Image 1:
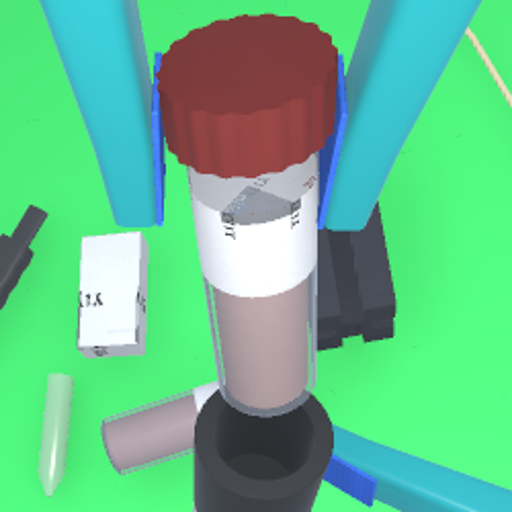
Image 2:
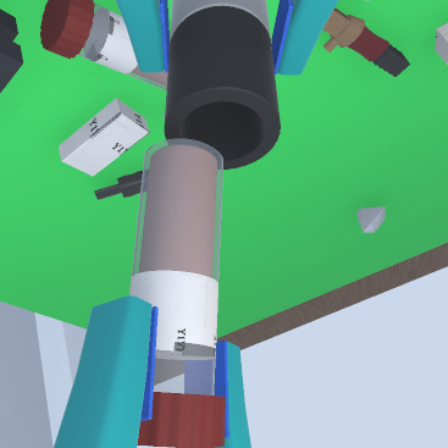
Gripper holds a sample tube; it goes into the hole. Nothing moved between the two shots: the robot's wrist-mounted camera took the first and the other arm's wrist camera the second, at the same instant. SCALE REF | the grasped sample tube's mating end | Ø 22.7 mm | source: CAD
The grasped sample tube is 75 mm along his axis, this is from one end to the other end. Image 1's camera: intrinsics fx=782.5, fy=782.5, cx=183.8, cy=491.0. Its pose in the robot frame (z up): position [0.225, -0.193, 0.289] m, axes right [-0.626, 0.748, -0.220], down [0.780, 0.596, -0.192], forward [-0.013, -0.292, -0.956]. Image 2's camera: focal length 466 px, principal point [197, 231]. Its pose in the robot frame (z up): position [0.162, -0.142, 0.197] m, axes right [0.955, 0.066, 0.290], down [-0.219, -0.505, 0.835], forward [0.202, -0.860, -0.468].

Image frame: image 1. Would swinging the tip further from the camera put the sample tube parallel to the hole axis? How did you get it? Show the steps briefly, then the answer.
Tip at [267, 380]
50 mm back along its center line: [254, 198]
If it were straight, that would be at [293, 228]
The difference has a component of 27.9 px further from the camera
At about 4.33 px/mm, that's 27.9 / 4.33 = 6.4 mm
Its rear end leans asin(6.4 / 50) = 7° that way, so its tip points nearer to the camera
Final answer: Yes
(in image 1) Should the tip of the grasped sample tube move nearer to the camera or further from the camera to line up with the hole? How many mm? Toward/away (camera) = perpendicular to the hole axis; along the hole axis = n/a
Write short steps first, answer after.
Image 1: tip at [267, 380], hole at [264, 434]
Image 2: tip at [184, 157], hole at [222, 133]
Let g be the gap along the axis, d the offset away from image 1's camera, and s the offset to the right in image 1
s ≈ -1.5 mm
In image 1 it looks 12.4 mm out along the axis: 0.48 g + 0.88 d + 0.01 s = 12.4
In image 2 it looks 6.3 mm out along the axis: 0.72 g + 0.27 d - 0.63 s = 6.3
Solving: g = 2.7 mm, d = 12.6 mm
Final answer: Nearer, 12.6 mm
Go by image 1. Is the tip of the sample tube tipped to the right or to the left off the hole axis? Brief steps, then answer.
Tip at [267, 380]
50 mm back along its center line: [254, 198]
If it were straight, that would be at [293, 228]
The difference has a component of 44.1 px to the left
At about 5.62 px/mm, that's 44.1 / 5.62 = 7.8 mm
Its rear end leans asin(7.8 / 50) = 9° that way, so its tip points to the right
Final answer: Right
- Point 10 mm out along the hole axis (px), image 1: [268, 412]
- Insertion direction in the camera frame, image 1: [0.00, 0.41, 0.91]
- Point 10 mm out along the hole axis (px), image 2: [222, 161]
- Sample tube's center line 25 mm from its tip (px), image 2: [178, 239]
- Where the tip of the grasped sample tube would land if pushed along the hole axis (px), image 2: [184, 150]
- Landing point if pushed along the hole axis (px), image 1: [265, 387]
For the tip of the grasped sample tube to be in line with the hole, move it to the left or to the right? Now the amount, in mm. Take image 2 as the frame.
Right, 10.7 mm
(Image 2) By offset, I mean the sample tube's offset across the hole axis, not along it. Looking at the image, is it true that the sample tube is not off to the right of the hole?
Yes
